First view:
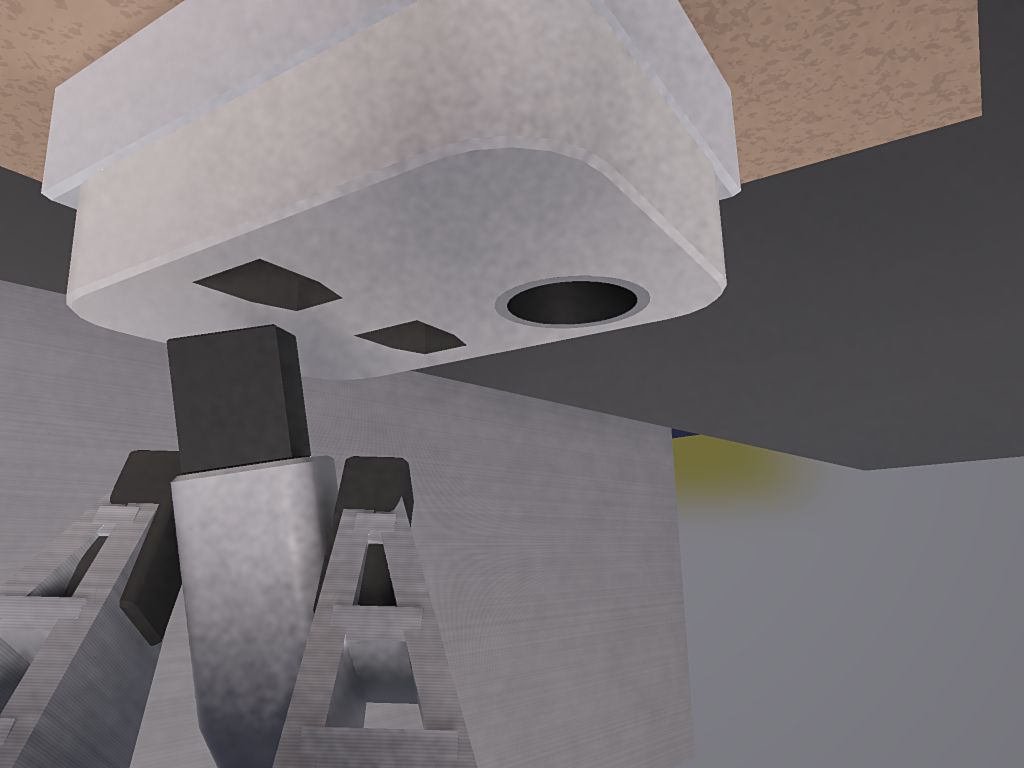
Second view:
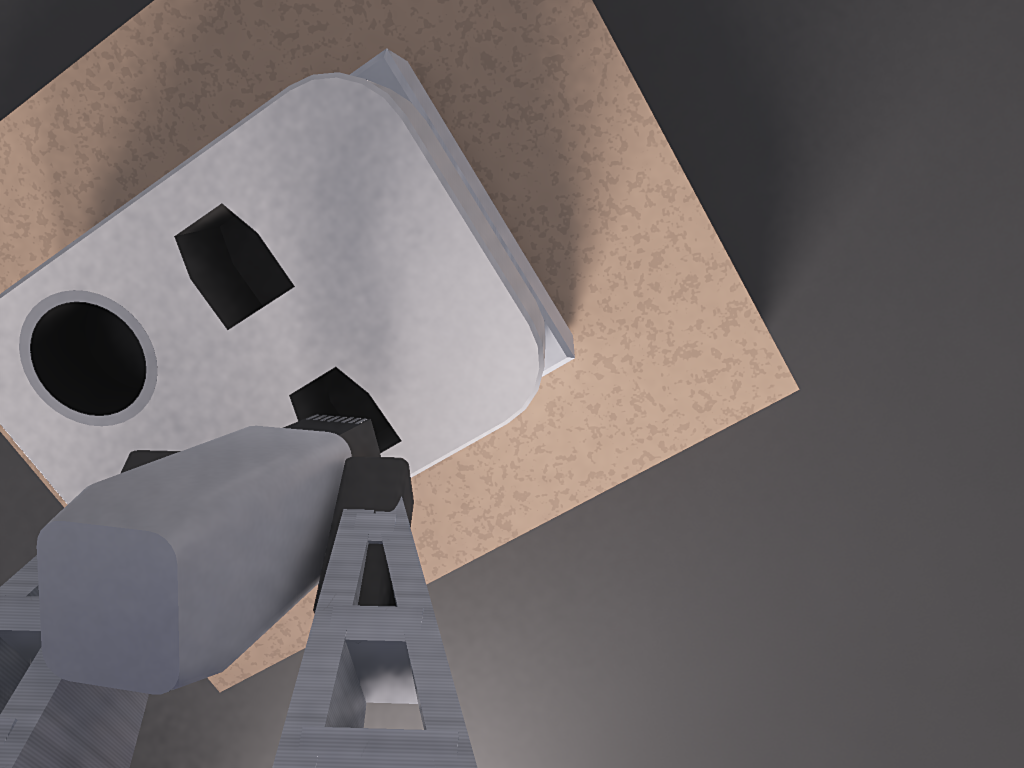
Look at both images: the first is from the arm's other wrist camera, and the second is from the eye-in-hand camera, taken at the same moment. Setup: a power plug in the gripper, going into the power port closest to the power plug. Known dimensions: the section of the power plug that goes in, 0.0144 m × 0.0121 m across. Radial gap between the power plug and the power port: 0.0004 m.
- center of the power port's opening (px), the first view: (275, 288)
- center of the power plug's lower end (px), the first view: (242, 339)
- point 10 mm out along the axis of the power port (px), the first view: (270, 364)
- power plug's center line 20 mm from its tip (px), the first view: (262, 504)
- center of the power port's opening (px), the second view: (340, 421)
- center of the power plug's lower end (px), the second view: (342, 465)
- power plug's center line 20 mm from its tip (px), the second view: (275, 505)
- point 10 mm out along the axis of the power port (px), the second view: (321, 445)
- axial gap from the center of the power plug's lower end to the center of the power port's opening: 8 mm
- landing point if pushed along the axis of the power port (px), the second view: (356, 444)
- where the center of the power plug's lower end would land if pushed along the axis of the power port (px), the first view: (246, 278)
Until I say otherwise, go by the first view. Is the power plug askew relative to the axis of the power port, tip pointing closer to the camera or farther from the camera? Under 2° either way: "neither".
closer
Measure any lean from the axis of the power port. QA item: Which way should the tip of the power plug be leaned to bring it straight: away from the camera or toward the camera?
The tip should be leaned 6° away from the camera.
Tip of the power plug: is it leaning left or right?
Left.
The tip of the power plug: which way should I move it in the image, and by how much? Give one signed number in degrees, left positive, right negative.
-10°
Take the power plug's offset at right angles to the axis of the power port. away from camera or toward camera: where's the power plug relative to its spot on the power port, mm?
toward camera, 3 mm
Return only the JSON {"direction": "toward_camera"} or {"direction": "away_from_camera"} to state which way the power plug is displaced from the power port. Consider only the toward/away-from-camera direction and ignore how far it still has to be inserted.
{"direction": "toward_camera"}
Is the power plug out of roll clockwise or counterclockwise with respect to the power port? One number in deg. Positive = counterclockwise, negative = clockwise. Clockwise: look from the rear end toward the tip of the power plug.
-33
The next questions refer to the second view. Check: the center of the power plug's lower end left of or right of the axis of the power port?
right
